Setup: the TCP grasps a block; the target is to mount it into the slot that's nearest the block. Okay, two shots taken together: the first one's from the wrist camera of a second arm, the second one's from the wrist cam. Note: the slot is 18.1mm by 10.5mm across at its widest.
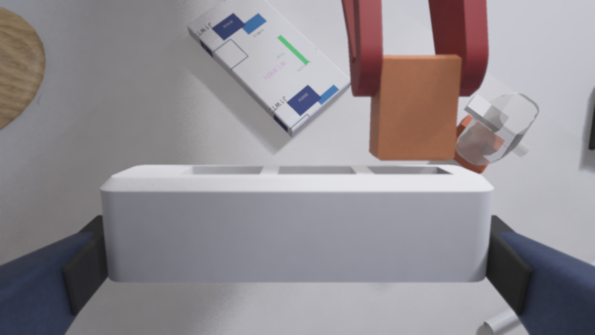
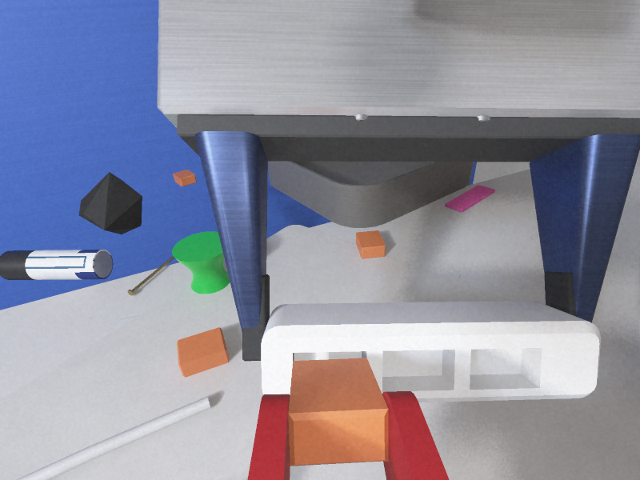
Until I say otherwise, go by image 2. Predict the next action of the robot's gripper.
It's lined up and straight, so slide it straight in.

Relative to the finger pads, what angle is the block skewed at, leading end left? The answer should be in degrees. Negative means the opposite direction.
0

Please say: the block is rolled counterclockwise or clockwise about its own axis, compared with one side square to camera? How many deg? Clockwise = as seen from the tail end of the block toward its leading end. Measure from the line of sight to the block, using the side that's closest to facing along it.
7 degrees clockwise

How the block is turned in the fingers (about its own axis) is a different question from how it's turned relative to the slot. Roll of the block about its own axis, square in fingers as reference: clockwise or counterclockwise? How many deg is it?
1 degree counterclockwise
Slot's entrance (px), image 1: (407, 170)
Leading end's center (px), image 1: (409, 158)
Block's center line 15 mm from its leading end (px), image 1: (412, 94)
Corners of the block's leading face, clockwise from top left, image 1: (372, 155), (434, 155), (448, 160), (380, 161)
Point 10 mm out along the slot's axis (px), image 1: (410, 128)
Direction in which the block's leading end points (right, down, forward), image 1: [0.00, 0.99, 0.17]
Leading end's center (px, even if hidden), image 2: (330, 377)
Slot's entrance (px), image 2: (329, 372)
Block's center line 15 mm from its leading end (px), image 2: (335, 413)
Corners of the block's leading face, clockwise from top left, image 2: (296, 362), (362, 360), (363, 392), (297, 395)
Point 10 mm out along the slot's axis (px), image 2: (333, 393)
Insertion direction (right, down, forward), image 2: [-0.04, -0.09, 0.99]
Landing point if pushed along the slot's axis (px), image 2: (329, 372)
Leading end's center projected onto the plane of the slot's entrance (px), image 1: (408, 170)
